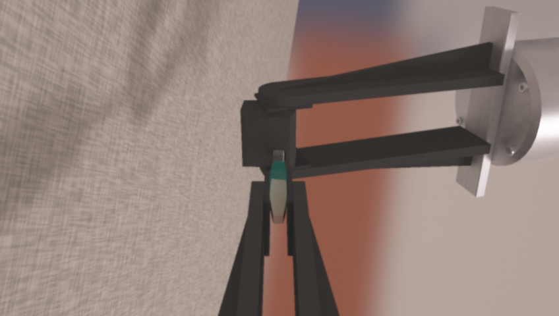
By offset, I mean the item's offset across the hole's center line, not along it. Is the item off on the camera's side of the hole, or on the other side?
the camera's side

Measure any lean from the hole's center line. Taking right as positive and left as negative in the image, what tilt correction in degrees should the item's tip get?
3.5°

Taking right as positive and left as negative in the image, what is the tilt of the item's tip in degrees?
-3.5°
